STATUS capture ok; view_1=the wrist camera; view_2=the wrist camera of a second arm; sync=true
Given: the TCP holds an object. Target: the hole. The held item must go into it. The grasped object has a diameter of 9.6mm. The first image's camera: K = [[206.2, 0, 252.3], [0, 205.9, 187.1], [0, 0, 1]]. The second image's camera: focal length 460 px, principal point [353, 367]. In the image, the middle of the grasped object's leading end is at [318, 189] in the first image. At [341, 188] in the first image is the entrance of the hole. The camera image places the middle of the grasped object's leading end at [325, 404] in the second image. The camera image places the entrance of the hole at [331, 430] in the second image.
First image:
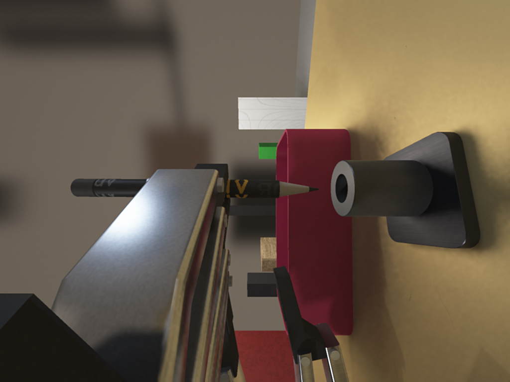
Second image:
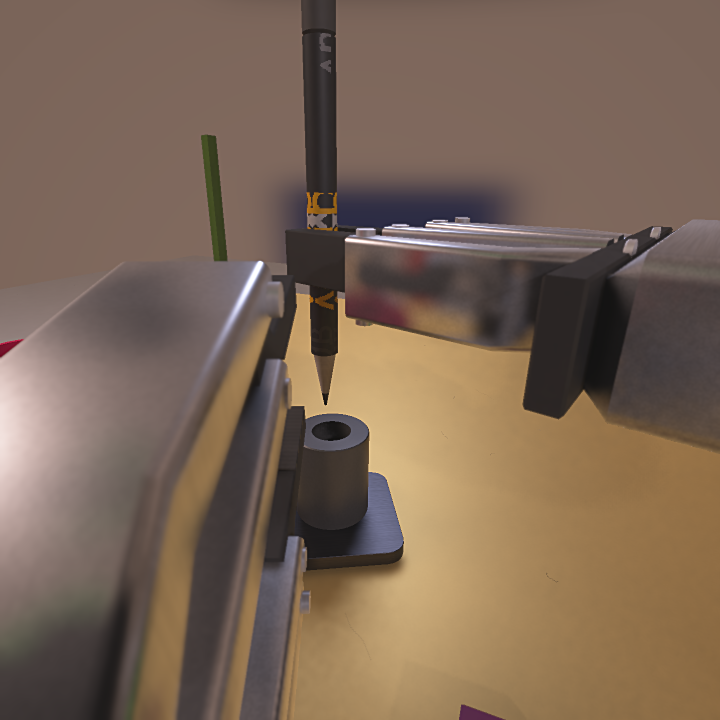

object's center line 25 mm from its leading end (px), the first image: [270, 188]
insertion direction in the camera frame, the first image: [1.00, 0.00, 0.00]
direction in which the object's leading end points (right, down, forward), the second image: [-0.01, 0.93, 0.36]
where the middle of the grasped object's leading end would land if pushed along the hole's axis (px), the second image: [326, 431]
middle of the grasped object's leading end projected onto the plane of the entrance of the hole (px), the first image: [339, 189]

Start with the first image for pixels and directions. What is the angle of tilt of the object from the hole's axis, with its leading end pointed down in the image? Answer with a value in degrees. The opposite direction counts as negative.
0

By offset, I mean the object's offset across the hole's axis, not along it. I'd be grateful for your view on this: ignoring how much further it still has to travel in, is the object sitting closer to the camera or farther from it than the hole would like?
farther
